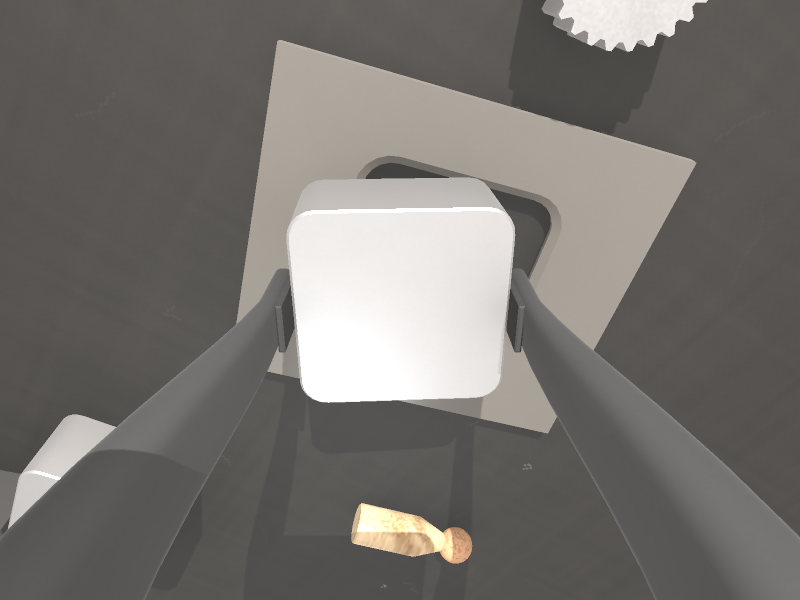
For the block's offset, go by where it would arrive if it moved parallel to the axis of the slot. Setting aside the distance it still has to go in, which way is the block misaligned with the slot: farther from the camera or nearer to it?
Nearer
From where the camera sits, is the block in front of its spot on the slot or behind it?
in front
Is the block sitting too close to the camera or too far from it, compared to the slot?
Too close
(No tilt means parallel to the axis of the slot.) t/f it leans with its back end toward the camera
true
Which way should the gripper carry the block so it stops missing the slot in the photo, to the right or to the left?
It should carry it to the right.
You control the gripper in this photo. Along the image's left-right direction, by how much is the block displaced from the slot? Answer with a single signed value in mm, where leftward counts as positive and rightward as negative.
+10.2 mm
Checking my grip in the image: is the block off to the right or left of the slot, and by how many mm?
Left, 10.2 mm
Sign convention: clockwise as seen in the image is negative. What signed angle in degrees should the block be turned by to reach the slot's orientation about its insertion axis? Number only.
-15
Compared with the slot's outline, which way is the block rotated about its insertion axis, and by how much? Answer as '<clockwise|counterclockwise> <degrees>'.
counterclockwise 15
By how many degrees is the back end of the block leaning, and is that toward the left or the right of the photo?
4°, toward the right.
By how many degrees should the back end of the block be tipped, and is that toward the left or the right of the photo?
4°, toward the left.
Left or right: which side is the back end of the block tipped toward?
Right
